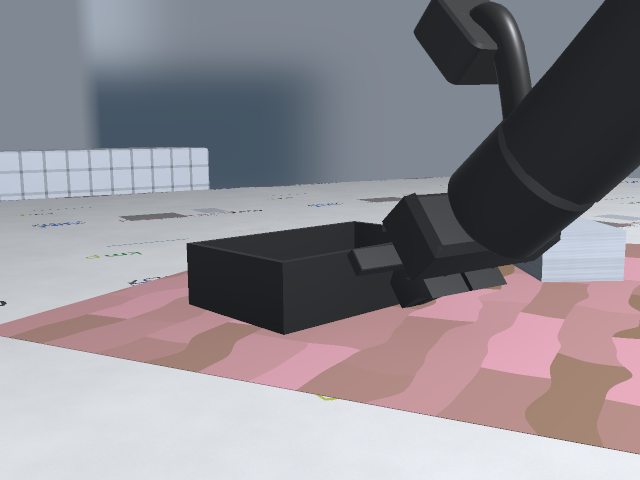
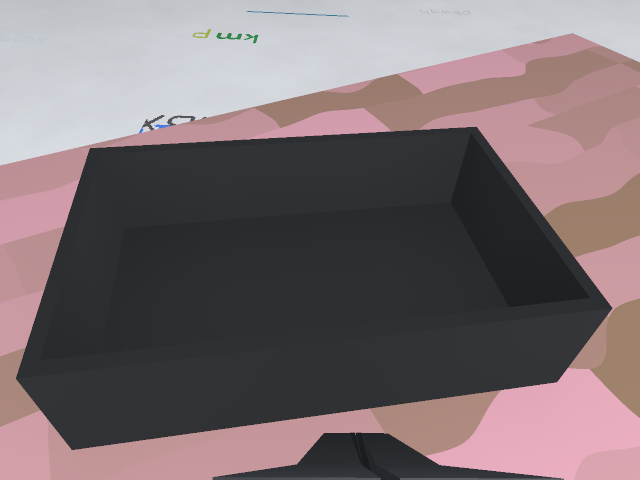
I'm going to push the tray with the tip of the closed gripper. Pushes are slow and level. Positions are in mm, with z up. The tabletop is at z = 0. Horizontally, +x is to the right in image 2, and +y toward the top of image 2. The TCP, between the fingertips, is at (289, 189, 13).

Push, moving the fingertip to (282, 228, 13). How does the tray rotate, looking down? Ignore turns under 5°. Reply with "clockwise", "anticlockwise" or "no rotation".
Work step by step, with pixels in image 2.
The push goes from (354, 463) to (327, 332).
In image 2, it goes mostly up.
The center of mass is at (310, 270).
The push's line passes through the center of mass.
Pushing up, through the center of mass, slides it with almost no turn.
Answer: no rotation

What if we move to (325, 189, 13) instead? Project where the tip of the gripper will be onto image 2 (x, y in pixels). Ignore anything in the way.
(496, 465)

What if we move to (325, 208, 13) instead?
(478, 396)

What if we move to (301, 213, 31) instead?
(404, 342)

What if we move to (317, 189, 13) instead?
(467, 465)

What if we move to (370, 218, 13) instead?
(623, 369)

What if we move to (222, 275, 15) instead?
(163, 219)
